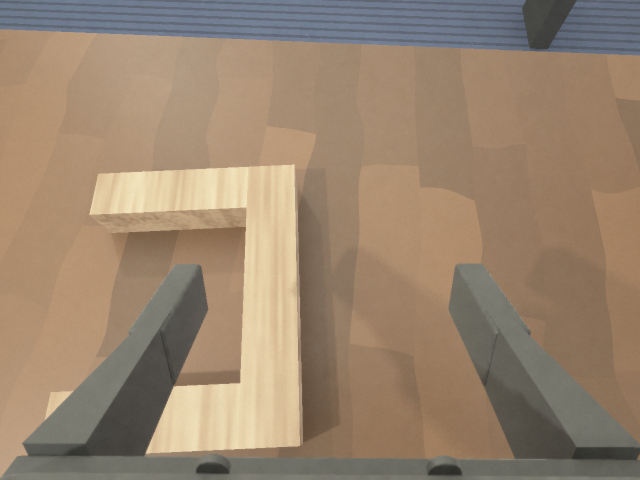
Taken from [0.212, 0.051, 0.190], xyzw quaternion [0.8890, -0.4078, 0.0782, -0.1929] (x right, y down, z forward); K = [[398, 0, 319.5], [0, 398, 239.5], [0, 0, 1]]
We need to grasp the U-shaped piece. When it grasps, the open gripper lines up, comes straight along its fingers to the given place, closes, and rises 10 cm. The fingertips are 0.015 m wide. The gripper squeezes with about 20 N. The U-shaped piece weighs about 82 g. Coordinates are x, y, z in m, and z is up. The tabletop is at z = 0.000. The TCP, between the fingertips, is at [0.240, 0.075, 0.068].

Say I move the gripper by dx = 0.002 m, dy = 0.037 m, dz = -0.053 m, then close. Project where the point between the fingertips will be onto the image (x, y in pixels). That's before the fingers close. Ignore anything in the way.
[270, 269]

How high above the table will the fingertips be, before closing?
0.015 m

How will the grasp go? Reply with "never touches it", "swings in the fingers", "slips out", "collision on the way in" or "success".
success
